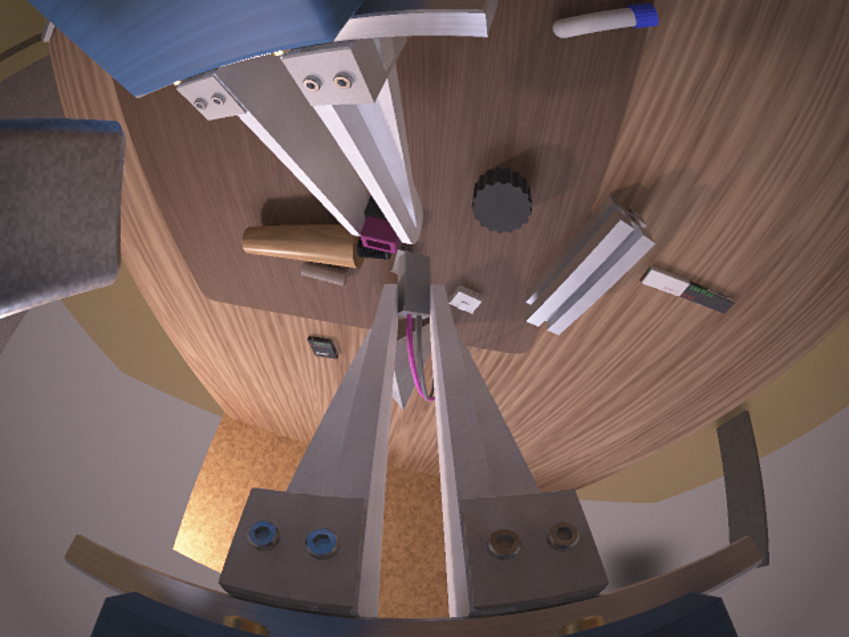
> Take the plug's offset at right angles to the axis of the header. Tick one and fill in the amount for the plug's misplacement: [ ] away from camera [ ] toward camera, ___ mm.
Toward camera, 22.4 mm

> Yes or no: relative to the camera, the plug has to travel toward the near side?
No

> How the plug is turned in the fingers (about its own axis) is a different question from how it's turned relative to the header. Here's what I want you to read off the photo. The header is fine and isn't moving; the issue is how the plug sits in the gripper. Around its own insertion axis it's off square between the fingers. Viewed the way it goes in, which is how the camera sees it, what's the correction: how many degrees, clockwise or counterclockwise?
29 degrees counterclockwise

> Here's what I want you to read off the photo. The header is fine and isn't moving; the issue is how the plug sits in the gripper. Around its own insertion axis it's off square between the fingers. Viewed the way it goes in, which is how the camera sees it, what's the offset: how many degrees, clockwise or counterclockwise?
29 degrees clockwise

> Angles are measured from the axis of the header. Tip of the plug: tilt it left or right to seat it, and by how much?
Right by 14°

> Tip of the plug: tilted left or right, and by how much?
Left by 14°

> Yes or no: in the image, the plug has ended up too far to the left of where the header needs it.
No

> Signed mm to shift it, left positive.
16.3 mm

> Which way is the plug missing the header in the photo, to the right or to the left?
It's missing it to the right.

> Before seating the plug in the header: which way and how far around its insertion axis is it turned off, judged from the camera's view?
clockwise 29°

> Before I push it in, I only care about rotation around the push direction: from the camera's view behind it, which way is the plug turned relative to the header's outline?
Clockwise
